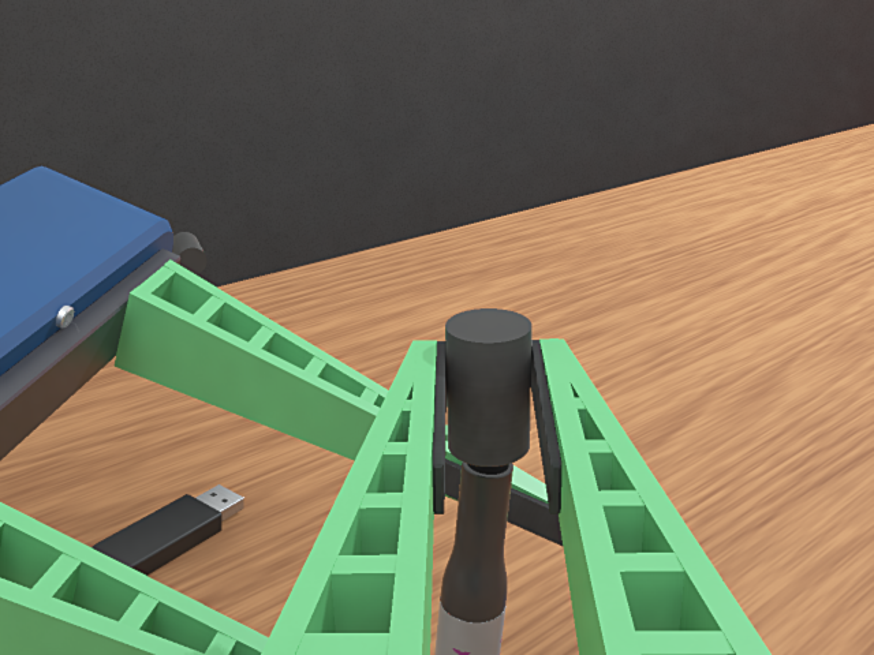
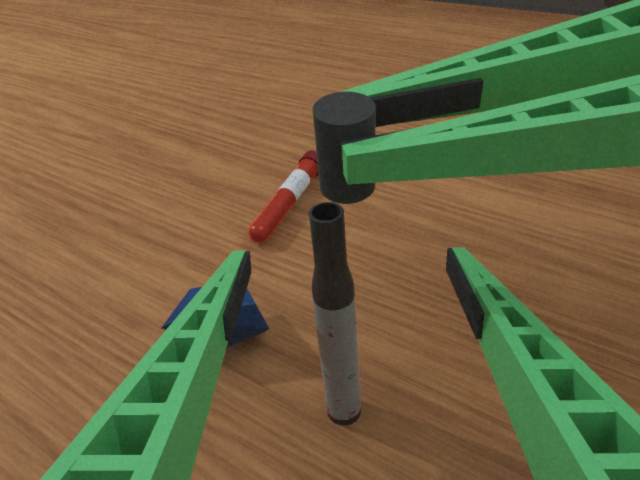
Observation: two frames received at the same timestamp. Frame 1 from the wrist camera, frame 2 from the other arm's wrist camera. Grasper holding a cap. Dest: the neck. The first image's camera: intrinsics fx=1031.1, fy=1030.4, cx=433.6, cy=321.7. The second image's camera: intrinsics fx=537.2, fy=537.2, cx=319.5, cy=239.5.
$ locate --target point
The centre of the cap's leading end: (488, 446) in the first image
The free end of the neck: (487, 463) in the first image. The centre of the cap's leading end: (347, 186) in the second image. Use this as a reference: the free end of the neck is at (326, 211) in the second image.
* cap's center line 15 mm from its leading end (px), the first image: (488, 373)
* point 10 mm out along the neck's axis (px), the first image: (492, 418)
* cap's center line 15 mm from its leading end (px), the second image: (345, 140)
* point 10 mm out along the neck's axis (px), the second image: (323, 181)
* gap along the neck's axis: 8 mm
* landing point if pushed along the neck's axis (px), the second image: (348, 209)
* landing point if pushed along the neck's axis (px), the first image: (484, 481)

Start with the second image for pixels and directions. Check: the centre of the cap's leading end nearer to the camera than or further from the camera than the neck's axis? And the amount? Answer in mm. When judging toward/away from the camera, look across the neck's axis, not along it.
0 mm

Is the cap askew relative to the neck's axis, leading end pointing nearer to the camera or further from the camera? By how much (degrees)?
5° further

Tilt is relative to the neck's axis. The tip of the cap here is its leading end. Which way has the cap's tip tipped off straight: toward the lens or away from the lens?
Away from the lens, by 5°.

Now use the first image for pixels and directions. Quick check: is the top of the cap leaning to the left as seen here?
Yes.

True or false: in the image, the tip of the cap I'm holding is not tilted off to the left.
True
